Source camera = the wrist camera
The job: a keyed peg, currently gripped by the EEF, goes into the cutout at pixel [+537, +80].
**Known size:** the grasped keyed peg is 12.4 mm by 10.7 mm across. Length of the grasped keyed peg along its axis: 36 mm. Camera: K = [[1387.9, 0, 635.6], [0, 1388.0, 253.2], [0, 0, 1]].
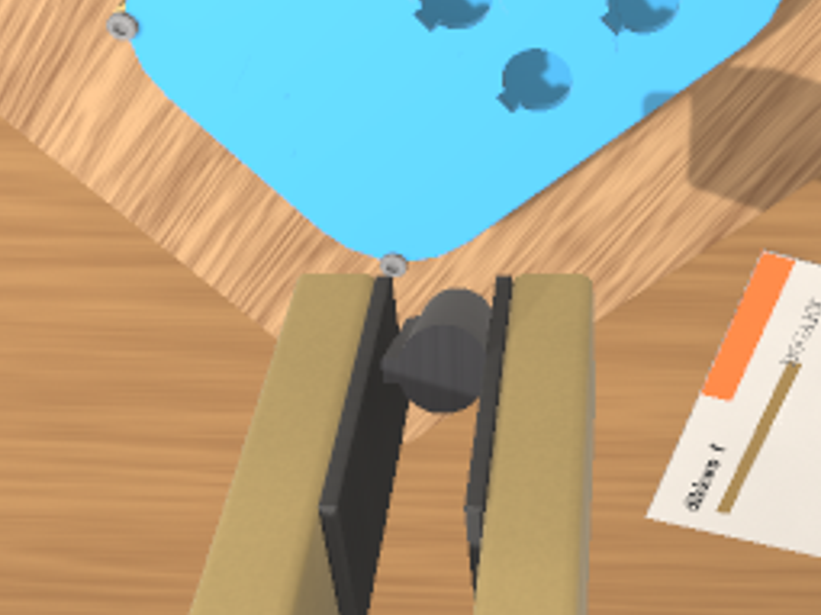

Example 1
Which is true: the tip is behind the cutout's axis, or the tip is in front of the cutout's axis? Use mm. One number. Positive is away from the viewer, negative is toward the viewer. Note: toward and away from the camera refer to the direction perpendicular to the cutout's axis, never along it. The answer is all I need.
10.2
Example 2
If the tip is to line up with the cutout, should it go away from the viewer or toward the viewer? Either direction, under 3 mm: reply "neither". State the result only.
toward
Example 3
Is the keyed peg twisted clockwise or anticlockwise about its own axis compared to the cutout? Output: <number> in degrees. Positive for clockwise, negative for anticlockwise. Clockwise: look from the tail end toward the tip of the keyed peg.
40
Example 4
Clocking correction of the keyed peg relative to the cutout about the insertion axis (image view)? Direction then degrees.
CCW 40 deg
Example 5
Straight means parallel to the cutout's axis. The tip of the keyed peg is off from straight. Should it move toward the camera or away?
toward
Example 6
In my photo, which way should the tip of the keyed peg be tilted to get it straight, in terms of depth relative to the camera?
Toward the camera
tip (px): [457, 324]
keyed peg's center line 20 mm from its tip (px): [450, 347]
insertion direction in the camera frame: [0.02, -0.58, 0.81]
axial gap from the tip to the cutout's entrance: 56.6 mm
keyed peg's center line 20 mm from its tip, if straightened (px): [439, 419]
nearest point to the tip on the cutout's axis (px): [506, 275]
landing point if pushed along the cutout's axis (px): [496, 124]
